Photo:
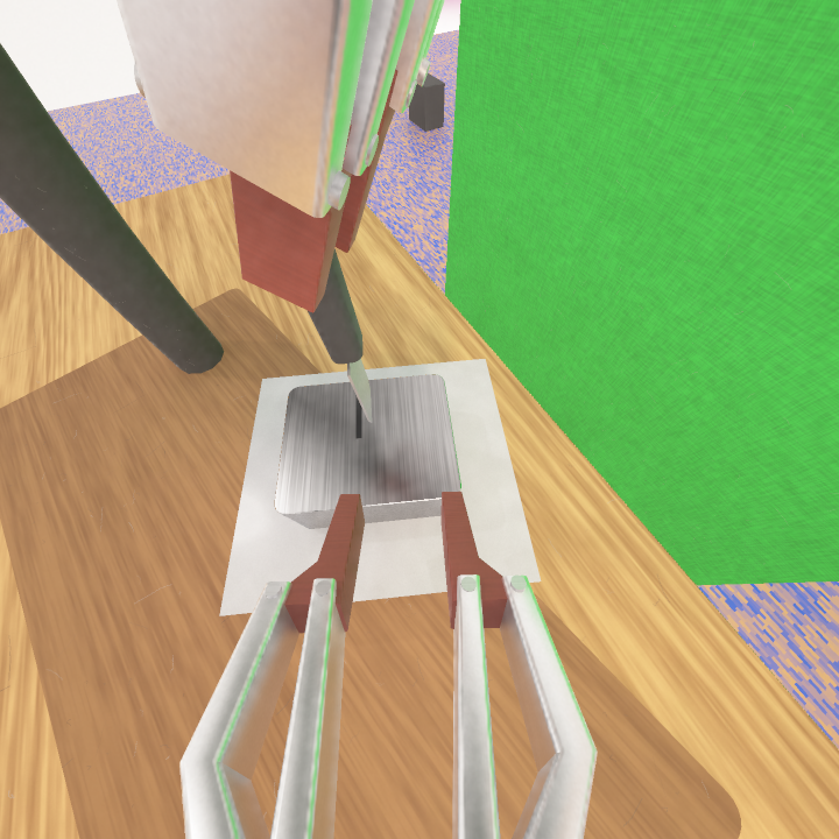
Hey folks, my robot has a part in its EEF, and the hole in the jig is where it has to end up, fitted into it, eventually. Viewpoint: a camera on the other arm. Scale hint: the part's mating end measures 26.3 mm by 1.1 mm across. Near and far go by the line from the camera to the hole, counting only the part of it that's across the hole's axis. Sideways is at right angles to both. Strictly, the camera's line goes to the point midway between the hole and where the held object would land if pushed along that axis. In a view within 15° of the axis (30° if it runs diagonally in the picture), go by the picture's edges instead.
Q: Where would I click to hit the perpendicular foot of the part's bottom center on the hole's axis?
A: (356, 409)
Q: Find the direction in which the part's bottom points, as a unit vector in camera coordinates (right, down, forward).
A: [0.05, 0.44, 0.90]
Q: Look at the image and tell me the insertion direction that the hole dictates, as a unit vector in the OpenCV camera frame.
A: [0.03, 0.48, 0.88]
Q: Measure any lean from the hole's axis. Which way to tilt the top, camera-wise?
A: Away from the camera.
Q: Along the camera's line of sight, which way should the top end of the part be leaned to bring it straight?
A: Away from the camera
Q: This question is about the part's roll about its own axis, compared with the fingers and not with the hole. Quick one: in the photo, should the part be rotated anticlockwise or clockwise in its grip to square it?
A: It should be rotated clockwise in its grip.
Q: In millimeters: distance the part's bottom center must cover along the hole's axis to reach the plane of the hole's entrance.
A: 6.6 mm
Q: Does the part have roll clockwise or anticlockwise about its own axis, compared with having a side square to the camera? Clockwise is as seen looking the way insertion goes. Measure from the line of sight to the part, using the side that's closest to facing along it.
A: clockwise
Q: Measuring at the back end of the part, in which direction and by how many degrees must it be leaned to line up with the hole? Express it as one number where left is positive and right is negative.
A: -2°
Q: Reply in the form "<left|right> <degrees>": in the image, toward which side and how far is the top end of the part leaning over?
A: left 2
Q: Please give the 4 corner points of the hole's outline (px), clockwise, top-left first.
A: (356, 394), (361, 394), (362, 438), (355, 438)
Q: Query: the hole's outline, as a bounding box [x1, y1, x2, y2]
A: [355, 394, 362, 438]
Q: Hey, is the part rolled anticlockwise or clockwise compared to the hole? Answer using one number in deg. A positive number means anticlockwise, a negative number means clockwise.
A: +1
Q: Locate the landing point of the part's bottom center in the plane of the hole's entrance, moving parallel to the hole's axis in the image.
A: (372, 411)
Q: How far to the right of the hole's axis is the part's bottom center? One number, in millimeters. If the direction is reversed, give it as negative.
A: +7.9
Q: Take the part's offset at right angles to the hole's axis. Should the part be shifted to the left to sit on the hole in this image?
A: Yes
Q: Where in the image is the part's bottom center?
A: (370, 405)
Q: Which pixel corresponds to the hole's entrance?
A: (358, 415)
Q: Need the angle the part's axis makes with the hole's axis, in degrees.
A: 3°
